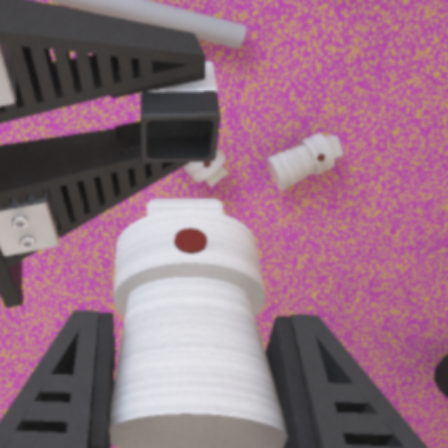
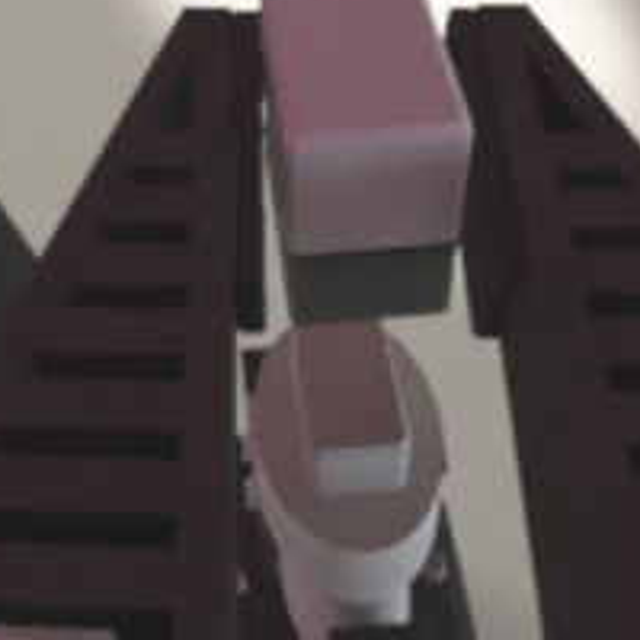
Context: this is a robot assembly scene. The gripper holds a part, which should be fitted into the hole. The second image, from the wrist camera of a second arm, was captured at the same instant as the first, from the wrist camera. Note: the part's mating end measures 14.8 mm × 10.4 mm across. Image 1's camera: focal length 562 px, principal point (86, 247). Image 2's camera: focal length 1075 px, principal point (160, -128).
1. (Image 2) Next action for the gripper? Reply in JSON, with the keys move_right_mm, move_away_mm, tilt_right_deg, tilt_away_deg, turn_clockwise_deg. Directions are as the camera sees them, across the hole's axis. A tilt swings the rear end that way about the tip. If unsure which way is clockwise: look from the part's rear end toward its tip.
{"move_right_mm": 0.0, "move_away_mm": 0.0, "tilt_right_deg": 0, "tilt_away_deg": 0, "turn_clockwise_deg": 0}

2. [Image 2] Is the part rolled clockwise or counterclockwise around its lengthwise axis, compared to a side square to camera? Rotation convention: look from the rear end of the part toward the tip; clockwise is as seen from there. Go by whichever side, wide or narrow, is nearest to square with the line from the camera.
Clockwise

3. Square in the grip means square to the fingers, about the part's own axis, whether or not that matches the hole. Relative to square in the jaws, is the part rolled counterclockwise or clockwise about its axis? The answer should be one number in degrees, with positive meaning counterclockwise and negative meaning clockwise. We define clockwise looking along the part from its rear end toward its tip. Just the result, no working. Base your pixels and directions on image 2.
0
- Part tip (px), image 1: (183, 217)
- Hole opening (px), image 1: (178, 139)
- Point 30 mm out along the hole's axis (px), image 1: (184, 230)
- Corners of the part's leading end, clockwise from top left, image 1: (148, 199), (221, 199), (216, 234), (148, 234)
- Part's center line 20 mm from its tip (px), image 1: (187, 294)
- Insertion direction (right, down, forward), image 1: [0.08, -0.73, 0.68]
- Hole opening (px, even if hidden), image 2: (351, 230)
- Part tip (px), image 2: (347, 380)
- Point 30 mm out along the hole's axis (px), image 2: (347, 397)
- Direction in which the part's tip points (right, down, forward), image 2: [-0.09, -0.80, -0.59]
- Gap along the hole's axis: 26.4 mm
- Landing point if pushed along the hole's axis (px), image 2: (351, 230)
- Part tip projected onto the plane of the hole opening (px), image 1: (178, 139)
